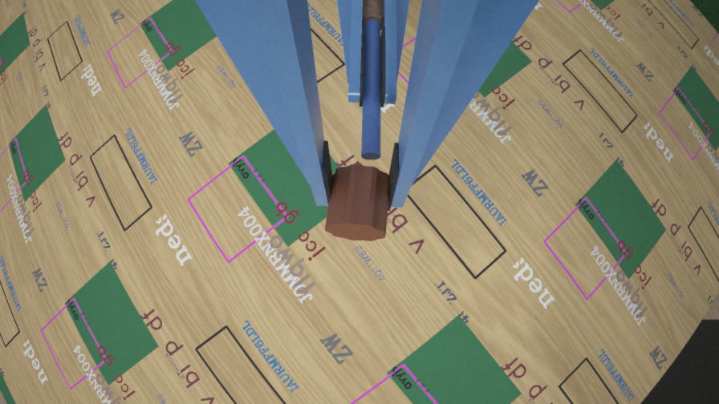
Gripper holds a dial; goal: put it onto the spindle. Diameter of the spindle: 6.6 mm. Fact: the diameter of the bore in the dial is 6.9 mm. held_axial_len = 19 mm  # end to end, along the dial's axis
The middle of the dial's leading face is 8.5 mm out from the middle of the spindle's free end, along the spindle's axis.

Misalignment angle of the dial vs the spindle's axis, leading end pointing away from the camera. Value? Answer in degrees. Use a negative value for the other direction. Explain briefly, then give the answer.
If it were straight, the dial would be seen about 71° from end-on
It's seen about 66° from end-on
Its rear end leans 71 - 66 = 5° closer to the camera, so its leading end points farther from the camera
=> 5

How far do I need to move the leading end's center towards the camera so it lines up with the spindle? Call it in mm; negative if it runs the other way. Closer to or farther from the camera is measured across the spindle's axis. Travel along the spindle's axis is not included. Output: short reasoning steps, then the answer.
Leading end at x=361, y=176, spindle at x=370, y=156
Gap along the axis ≈ 8.5 mm
Pushed straight on, it lands at x=362, y=152
Its miss has a component of 3.7 px closer to the camera
Scale that way ≈ 1.14 px/mm
Offset = 3.7 / 1.14 = 3.2 mm
=> -3.2

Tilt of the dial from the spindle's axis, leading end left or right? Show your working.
Leading end at x=361, y=176
10 mm back along its center line: x=358, y=205
If it were straight, that would be at x=360, y=206
The difference has a component of 2.4 px left
At about 3.18 px/mm, that's 2.4 / 3.18 = 0.8 mm
Its rear end leans asin(0.8 / 10) = 5° that way, so its leading end points right
=> Right

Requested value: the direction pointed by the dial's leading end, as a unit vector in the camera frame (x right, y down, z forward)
[0.10, -0.93, 0.35]

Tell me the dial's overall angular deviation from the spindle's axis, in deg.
7
